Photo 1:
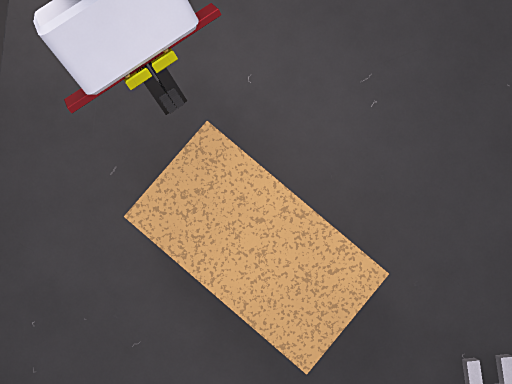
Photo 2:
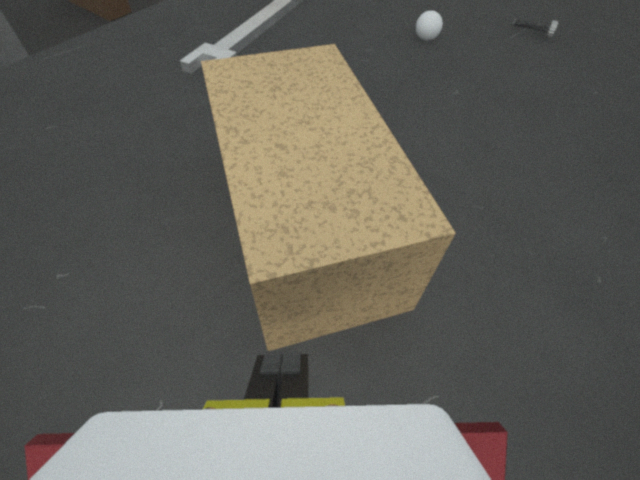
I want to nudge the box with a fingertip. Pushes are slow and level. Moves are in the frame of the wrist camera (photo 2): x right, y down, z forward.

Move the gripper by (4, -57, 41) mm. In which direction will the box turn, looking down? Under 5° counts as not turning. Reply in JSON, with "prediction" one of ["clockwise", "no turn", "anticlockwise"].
{"prediction": "no turn"}

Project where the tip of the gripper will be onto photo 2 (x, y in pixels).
(297, 242)

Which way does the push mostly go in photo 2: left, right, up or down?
up

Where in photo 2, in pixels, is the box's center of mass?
(304, 182)

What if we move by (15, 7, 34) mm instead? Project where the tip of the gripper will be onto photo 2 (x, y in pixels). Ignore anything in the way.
(319, 366)

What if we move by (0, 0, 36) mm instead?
(290, 352)

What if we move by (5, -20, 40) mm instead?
(300, 311)

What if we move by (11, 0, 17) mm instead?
(311, 365)
